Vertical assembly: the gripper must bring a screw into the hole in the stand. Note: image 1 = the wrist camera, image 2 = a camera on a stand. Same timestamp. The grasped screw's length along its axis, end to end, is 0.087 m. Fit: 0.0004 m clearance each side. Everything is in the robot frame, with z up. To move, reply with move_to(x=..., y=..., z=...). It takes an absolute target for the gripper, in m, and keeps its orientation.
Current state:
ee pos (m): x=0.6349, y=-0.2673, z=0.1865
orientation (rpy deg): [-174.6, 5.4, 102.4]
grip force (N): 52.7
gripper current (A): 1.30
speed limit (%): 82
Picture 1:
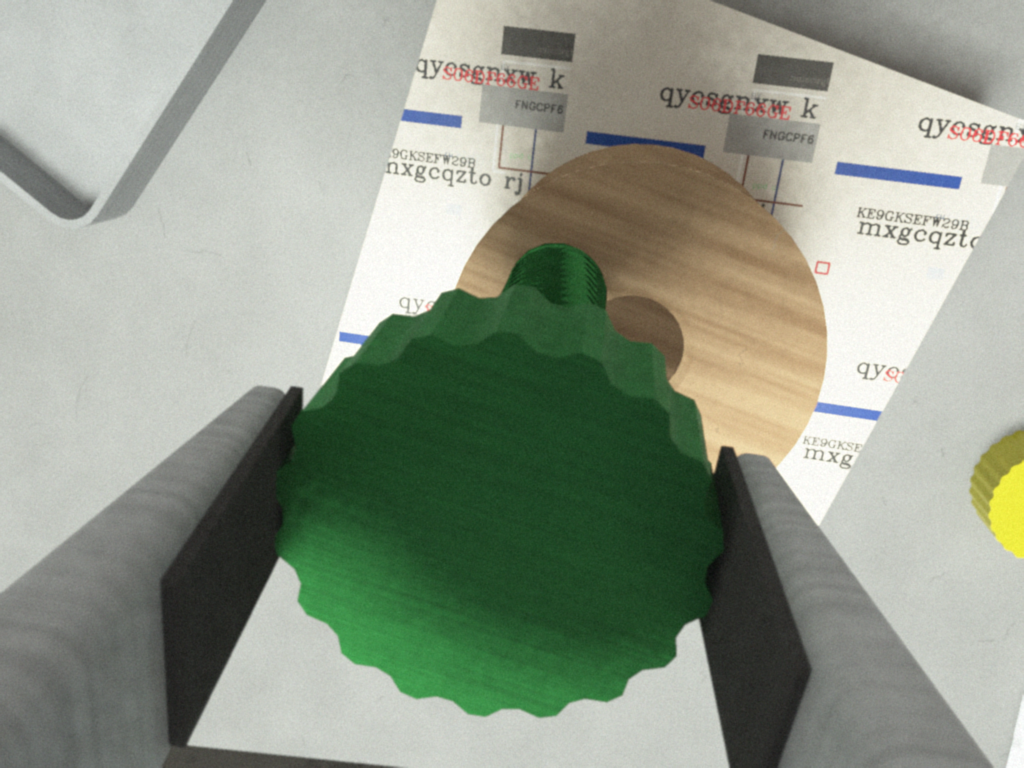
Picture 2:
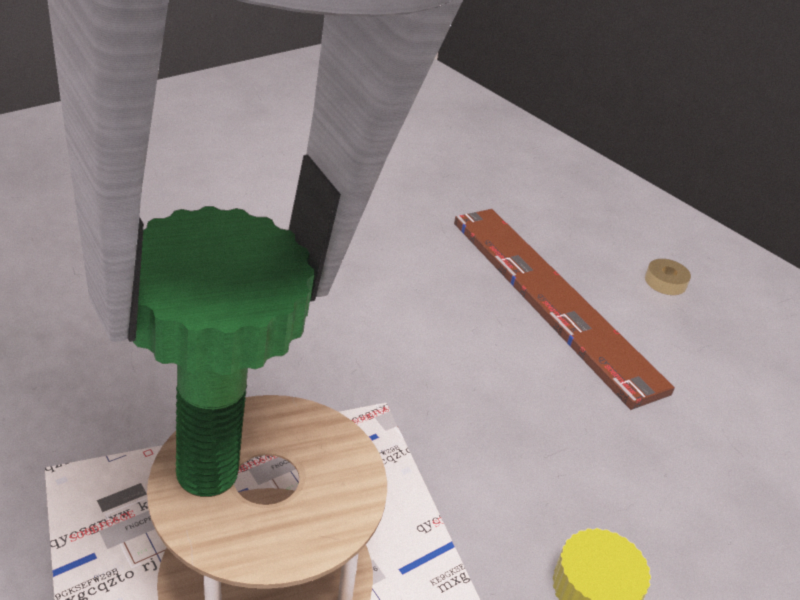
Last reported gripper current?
1.30 A

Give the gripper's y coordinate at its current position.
-0.2673
